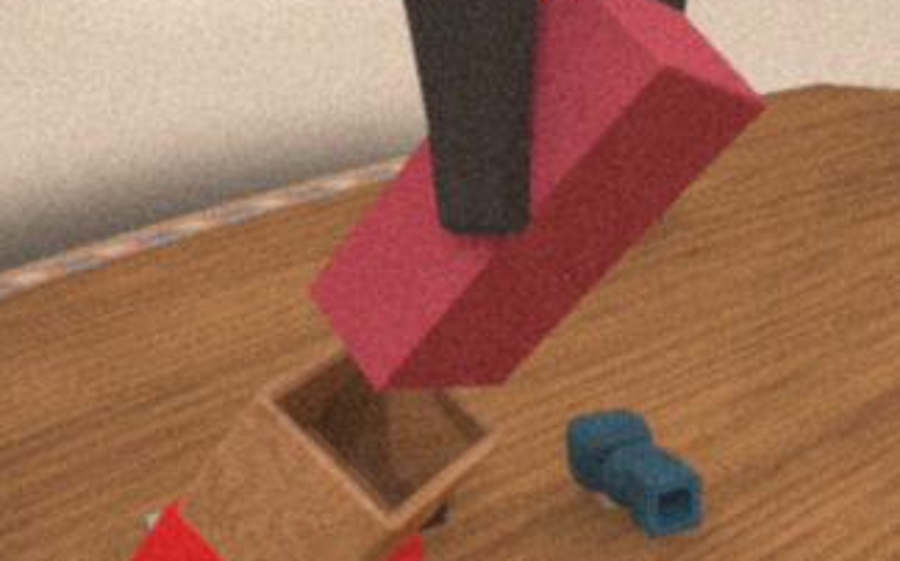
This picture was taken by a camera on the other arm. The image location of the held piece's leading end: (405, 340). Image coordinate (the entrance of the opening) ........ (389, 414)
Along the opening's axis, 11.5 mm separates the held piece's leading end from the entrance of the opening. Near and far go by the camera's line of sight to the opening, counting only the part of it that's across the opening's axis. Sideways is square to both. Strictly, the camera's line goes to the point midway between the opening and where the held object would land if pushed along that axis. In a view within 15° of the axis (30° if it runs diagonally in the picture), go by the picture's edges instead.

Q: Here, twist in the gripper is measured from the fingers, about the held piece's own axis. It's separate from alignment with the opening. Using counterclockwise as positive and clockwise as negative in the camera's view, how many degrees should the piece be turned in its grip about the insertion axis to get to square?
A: +8°
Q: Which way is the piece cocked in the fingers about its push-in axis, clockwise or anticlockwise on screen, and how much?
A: clockwise, 8°
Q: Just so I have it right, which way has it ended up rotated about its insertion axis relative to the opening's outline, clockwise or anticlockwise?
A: Clockwise
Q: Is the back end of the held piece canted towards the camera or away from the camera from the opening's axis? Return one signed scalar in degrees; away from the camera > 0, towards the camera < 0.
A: 5
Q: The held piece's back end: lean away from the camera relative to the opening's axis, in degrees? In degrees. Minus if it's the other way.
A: 5
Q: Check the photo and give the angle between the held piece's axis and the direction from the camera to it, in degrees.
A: 61°
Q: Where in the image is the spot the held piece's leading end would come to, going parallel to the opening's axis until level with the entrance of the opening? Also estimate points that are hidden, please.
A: (365, 390)
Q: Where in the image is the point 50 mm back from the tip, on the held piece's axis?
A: (628, 85)
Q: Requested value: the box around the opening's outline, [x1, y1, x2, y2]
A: [275, 328, 490, 513]
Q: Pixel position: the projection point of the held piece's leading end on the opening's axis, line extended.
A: (430, 366)
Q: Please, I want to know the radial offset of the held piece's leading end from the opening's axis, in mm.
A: 5.2 mm
